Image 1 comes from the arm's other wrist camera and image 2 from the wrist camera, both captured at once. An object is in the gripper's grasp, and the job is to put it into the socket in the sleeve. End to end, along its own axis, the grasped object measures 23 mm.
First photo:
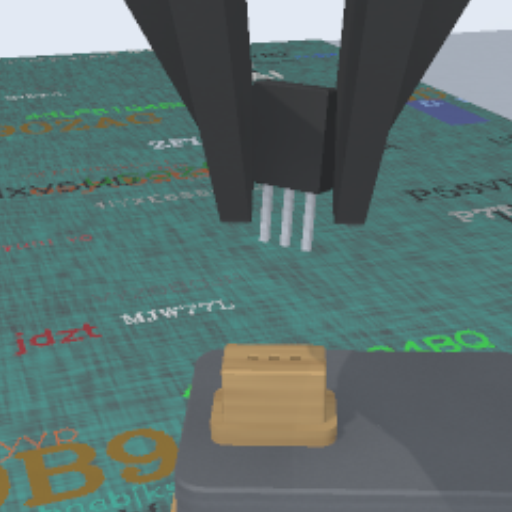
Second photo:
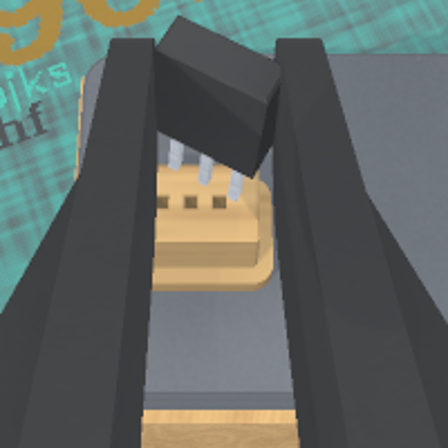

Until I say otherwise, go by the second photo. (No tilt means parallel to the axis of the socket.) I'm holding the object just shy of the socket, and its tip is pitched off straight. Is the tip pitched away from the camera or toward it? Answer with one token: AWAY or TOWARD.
TOWARD
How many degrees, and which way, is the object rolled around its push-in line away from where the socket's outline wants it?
28° clockwise.
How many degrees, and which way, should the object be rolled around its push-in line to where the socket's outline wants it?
28° counterclockwise.
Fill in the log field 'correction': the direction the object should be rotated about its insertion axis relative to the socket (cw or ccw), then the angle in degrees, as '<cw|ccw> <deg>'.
ccw 28
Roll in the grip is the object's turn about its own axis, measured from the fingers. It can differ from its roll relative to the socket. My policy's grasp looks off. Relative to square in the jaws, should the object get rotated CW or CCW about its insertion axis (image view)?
CCW
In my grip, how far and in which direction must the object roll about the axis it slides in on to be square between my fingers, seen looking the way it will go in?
28° counterclockwise
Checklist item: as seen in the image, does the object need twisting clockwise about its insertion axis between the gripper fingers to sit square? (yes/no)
No
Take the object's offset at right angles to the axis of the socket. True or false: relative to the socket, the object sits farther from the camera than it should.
False
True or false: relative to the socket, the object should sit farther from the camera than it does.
True
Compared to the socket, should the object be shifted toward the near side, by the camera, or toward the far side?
Toward the far side, 6 mm.
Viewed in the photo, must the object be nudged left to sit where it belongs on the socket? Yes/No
Yes
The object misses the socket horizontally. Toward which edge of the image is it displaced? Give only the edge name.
right
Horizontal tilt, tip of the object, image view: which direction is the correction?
Right
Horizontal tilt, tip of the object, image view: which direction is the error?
Left
